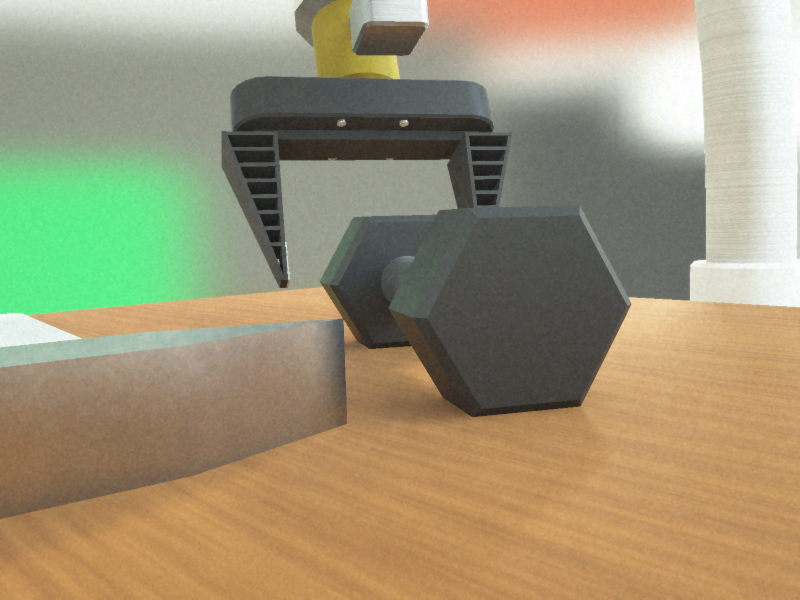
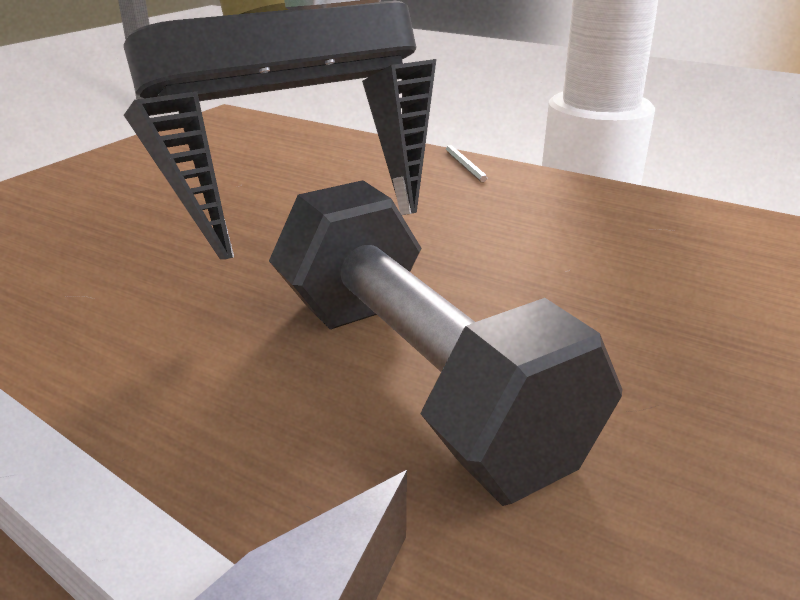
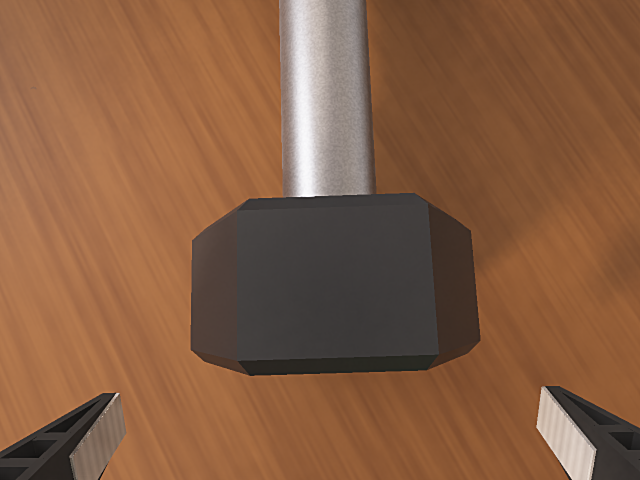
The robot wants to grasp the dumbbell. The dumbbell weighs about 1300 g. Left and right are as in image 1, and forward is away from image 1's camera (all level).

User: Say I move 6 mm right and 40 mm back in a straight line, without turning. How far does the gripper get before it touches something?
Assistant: All the way
